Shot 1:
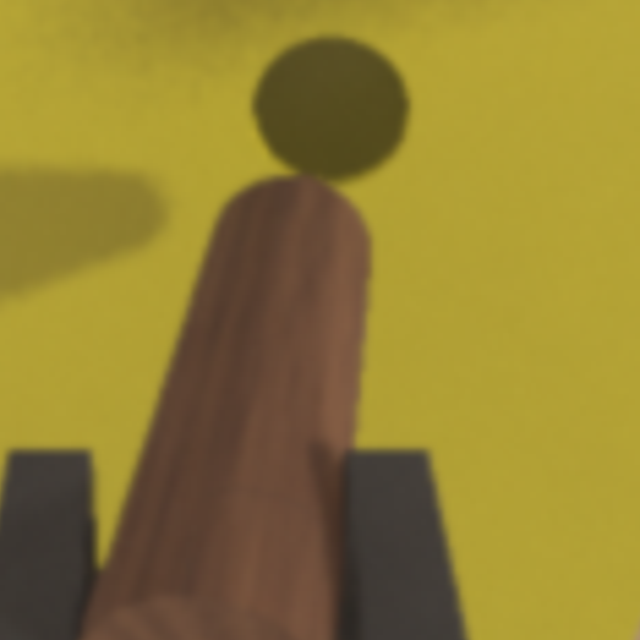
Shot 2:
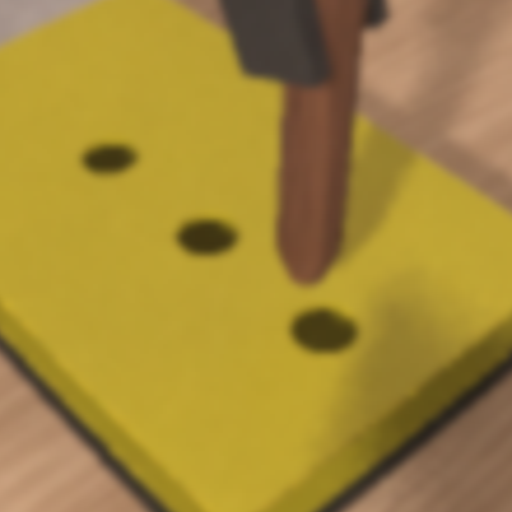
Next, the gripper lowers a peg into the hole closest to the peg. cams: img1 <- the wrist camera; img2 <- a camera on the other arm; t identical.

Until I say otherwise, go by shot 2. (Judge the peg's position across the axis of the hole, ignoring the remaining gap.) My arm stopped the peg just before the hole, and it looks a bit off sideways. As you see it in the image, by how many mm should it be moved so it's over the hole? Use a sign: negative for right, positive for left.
-4.7 mm
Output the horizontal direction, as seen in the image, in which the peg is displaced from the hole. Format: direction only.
left
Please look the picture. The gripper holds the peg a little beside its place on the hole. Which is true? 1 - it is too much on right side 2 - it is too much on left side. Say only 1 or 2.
2
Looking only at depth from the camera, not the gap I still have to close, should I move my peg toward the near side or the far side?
Toward the near side.
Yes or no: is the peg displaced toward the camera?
No
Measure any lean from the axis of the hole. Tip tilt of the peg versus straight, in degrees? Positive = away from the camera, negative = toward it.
-3°
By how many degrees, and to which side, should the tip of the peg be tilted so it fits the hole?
2° to the right
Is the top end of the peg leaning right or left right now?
Right
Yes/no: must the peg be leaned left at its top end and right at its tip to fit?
yes
